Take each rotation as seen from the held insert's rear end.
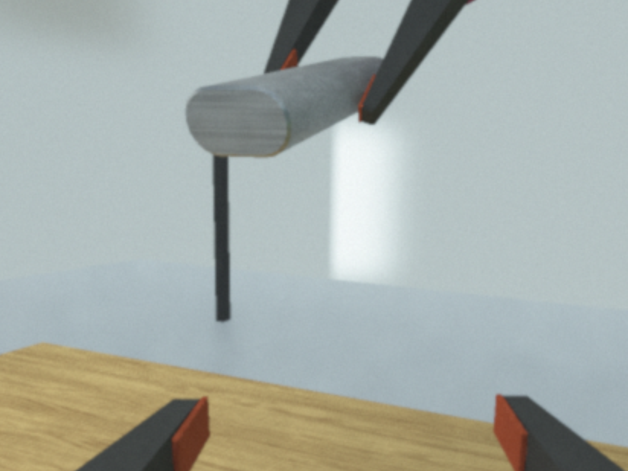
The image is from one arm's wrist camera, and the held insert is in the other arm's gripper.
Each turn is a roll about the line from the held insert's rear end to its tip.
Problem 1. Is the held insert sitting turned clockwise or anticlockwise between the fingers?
Clockwise
